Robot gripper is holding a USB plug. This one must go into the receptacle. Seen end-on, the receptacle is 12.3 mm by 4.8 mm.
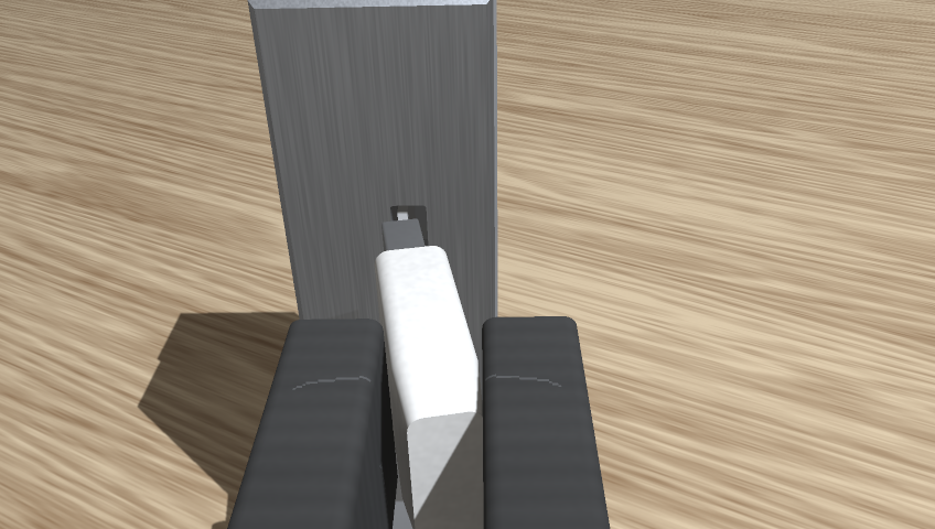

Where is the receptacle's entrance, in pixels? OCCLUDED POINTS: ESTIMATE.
(410, 245)
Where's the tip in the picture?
(402, 261)
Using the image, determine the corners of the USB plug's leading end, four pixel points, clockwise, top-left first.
(381, 221), (418, 217), (423, 299), (388, 303)
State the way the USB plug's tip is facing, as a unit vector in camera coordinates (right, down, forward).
[-0.17, -0.52, 0.84]
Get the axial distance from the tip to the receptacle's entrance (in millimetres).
10 mm
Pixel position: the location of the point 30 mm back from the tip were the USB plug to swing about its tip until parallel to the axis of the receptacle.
(378, 432)
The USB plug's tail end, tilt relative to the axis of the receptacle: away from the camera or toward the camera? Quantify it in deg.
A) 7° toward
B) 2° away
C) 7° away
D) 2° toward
D
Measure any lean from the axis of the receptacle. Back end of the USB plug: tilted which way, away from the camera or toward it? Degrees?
Toward the camera, 2°
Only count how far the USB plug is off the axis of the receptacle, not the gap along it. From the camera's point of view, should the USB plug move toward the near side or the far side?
Toward the far side.
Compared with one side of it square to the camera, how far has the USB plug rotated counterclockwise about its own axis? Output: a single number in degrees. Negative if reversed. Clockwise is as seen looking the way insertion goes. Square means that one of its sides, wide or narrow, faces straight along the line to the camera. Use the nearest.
-6
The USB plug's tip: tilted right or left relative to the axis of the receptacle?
left
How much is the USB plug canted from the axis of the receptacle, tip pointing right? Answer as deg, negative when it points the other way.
-10
